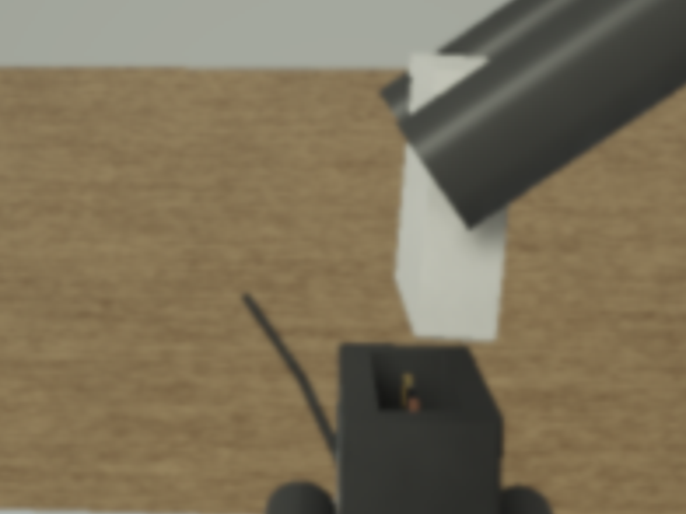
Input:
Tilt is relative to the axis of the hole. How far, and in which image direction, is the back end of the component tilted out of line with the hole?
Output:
3.3° to the right
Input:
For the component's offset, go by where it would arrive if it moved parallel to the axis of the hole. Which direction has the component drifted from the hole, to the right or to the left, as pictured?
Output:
It has drifted to the right.
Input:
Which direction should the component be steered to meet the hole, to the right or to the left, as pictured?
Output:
It should be steered to the left.
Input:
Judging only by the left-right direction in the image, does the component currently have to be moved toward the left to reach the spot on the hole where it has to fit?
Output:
Yes
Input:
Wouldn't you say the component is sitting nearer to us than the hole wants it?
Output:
Yes
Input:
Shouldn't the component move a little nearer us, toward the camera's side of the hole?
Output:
No
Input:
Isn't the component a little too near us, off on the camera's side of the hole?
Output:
Yes
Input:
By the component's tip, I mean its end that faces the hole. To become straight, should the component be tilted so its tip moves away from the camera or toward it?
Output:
It should be tilted so its tip moves toward the camera.
